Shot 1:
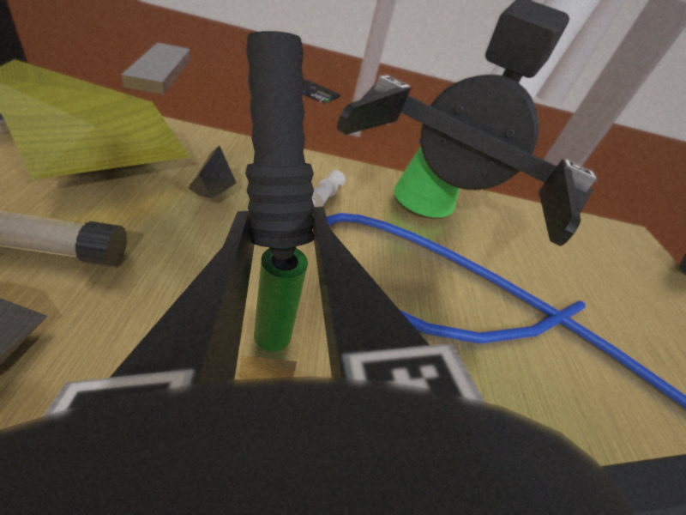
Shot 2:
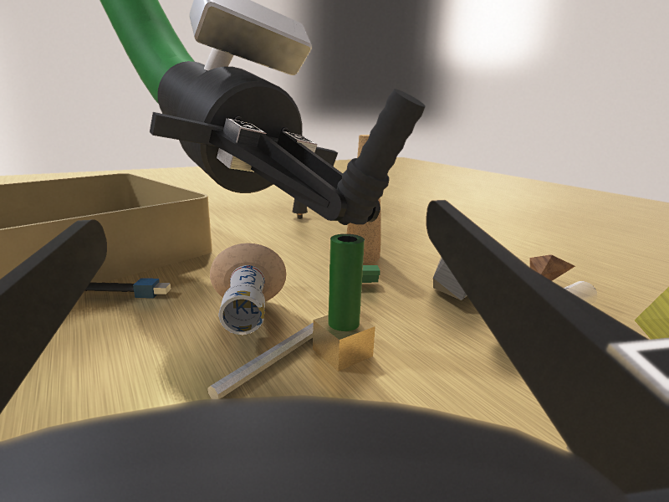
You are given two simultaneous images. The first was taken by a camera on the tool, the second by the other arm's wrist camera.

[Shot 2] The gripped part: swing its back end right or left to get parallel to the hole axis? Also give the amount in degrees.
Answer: Left, 23.5°
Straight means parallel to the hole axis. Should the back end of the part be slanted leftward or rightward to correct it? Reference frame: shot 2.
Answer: It should be slanted leftward.
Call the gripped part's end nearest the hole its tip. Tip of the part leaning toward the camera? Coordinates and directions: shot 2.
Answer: No
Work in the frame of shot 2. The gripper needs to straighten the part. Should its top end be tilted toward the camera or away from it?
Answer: away
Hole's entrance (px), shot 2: (347, 238)
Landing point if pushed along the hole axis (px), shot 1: (281, 271)
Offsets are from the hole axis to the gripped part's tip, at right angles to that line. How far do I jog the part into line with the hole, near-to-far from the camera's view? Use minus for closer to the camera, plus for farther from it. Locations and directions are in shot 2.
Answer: -4.7 mm
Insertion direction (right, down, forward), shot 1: [-0.21, 0.73, 0.65]
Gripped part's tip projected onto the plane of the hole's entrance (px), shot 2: (341, 235)
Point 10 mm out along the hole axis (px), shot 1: (288, 240)
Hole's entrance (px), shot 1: (284, 260)
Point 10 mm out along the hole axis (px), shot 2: (348, 219)
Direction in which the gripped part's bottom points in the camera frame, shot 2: [-0.42, 0.75, 0.51]
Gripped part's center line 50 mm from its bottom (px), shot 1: (276, 95)
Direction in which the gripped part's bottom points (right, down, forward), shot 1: [-0.01, 0.95, 0.30]
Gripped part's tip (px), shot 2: (342, 221)
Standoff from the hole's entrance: 7.3 mm
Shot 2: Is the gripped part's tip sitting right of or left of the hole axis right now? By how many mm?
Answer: Left, 2.8 mm
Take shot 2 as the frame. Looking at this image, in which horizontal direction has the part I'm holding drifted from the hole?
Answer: To the left.
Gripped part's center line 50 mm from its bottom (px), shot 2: (392, 130)
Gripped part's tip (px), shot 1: (283, 256)
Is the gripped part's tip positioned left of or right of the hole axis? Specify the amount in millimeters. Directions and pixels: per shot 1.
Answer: Left, 0.7 mm
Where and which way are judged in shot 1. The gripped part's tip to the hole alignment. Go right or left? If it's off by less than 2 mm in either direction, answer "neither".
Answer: neither
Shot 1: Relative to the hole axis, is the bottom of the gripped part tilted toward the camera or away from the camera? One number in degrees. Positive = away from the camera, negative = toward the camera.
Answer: -24.9
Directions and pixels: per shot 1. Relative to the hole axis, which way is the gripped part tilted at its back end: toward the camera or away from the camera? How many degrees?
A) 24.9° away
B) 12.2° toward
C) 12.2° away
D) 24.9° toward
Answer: A
